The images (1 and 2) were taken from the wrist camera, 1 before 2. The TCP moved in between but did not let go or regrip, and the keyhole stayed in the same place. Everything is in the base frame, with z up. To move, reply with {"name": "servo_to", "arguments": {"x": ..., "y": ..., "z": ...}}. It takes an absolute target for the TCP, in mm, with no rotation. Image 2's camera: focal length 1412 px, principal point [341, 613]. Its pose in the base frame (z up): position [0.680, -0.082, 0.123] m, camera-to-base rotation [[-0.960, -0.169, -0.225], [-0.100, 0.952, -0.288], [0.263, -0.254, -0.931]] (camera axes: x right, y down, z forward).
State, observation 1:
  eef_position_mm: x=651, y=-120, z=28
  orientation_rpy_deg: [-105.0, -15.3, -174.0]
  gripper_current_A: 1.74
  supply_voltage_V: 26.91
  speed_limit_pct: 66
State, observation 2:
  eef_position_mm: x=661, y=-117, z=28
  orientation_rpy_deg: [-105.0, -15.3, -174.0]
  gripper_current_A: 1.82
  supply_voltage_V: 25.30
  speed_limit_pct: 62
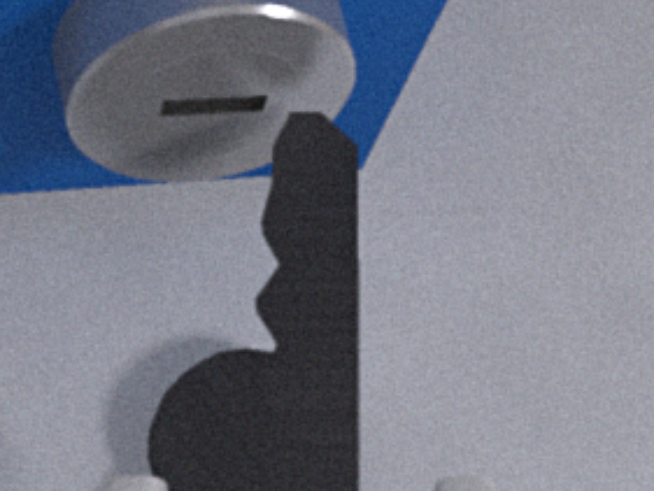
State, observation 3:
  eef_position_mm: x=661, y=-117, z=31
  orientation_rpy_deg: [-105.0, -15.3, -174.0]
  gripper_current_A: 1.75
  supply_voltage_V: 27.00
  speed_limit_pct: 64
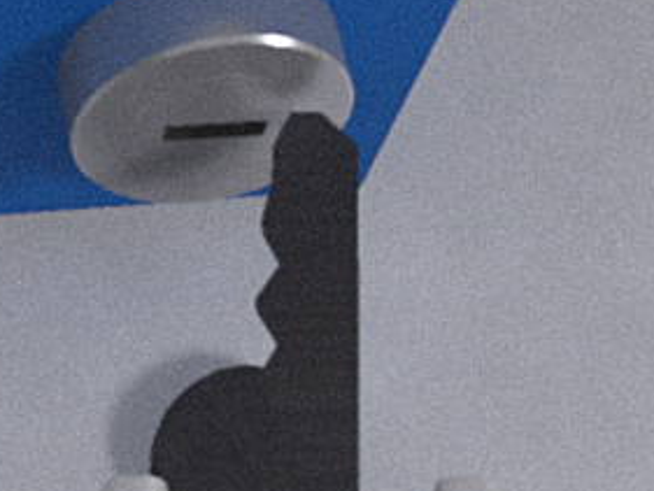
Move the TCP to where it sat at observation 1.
{"name": "servo_to", "arguments": {"x": 651, "y": -120, "z": 28}}
